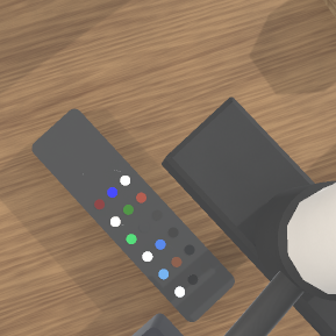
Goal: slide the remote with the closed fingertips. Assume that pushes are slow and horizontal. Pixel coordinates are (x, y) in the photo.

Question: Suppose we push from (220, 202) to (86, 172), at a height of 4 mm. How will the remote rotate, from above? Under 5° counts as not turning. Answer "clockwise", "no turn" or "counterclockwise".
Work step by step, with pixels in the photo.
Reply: In the photo, it goes mostly left.
The center of mass is at (132, 214).
The push's line passes above the center of mass.
Pushing left, above the center of mass, turns it counterclockwise.
Answer: counterclockwise
